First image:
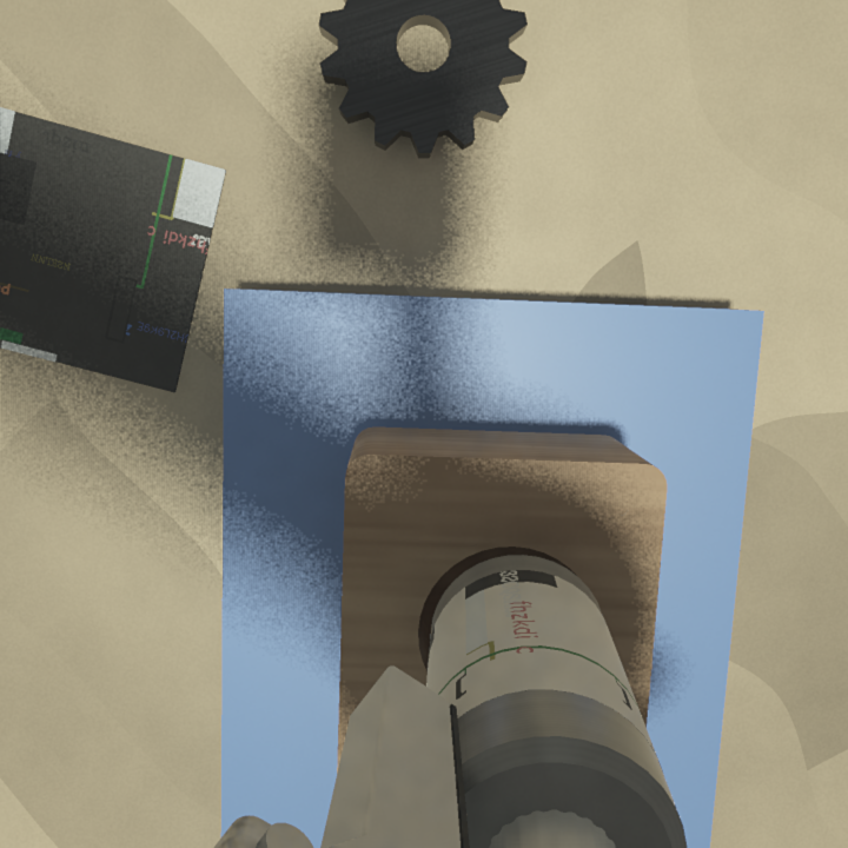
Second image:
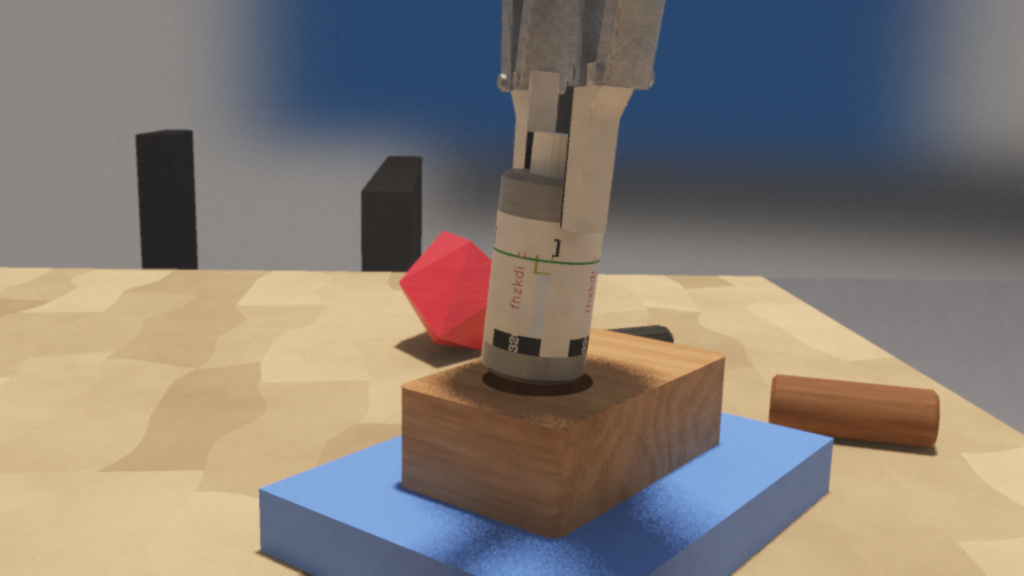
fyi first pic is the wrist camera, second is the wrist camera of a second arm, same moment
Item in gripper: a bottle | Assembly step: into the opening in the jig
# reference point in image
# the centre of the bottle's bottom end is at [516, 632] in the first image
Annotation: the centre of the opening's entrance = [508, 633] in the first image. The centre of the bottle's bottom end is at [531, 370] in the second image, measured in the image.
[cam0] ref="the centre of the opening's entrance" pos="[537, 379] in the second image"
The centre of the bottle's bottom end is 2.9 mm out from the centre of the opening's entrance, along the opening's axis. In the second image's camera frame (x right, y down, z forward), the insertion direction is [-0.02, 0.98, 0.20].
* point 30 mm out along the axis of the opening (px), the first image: [533, 712]
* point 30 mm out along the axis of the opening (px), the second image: [540, 284]
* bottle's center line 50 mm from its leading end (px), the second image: [551, 210]
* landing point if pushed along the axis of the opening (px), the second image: [531, 380]
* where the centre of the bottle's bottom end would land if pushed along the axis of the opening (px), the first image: [514, 625]

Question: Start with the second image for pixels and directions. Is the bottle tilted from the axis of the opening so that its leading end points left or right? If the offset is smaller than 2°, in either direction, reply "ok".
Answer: left

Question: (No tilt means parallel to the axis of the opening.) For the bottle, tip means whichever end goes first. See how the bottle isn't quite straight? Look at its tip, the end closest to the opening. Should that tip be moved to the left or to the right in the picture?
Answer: Right

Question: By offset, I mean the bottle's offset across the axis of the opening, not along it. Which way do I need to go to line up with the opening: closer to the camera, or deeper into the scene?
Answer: Deeper into the scene.

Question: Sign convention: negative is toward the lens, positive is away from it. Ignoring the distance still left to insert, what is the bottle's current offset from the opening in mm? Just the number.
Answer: -0.6

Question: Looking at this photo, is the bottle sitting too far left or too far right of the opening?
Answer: It's sitting too far left.

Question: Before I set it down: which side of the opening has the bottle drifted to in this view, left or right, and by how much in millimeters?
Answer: Left, 1.9 millimeters

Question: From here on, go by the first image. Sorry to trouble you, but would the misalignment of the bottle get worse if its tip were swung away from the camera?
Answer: No

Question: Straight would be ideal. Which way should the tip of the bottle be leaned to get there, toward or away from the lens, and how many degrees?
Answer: Away from the lens, 1.6°
